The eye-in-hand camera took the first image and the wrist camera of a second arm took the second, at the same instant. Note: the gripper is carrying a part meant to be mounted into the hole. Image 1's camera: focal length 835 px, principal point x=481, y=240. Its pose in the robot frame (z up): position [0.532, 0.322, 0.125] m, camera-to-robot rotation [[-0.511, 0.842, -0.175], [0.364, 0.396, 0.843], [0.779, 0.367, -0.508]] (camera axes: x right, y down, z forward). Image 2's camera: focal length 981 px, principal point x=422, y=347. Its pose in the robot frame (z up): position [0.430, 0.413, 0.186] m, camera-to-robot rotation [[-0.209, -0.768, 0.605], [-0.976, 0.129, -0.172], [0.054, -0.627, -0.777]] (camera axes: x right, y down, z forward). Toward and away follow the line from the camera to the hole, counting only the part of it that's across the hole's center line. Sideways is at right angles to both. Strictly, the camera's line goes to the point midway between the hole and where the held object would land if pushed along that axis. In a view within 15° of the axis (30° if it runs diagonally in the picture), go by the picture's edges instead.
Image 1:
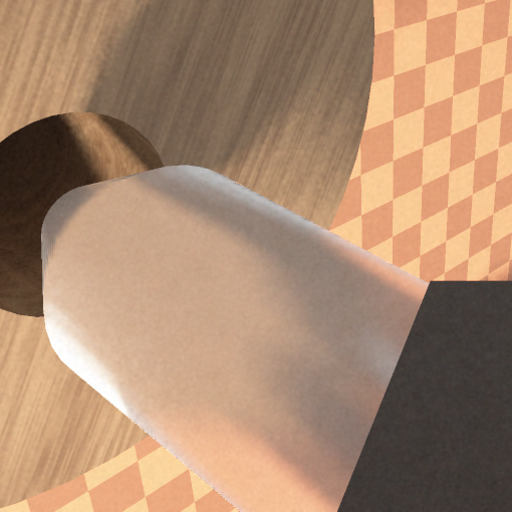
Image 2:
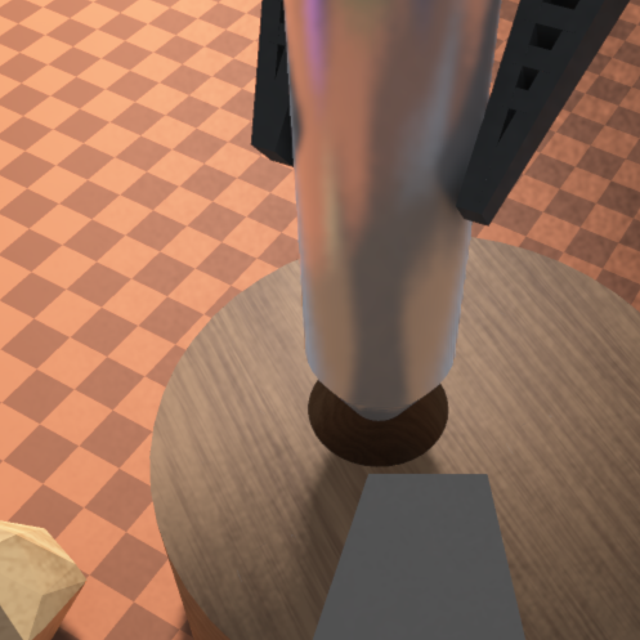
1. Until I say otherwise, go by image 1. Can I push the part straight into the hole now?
Yes. It's lined up and straight, so push it straight in.
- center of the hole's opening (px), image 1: x=71, y=217
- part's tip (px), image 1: x=86, y=226
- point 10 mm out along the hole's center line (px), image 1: x=116, y=247
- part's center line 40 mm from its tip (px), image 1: x=304, y=372
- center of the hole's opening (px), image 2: x=378, y=406
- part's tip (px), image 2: x=378, y=397
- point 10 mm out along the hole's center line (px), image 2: x=379, y=375
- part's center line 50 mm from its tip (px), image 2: x=385, y=202
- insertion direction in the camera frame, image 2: [-0.05, 0.63, 0.78]
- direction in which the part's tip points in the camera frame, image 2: [-0.06, 0.63, 0.78]
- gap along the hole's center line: 3.3 mm
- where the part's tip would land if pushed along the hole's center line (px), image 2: x=378, y=407
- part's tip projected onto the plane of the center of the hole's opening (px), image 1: x=72, y=217
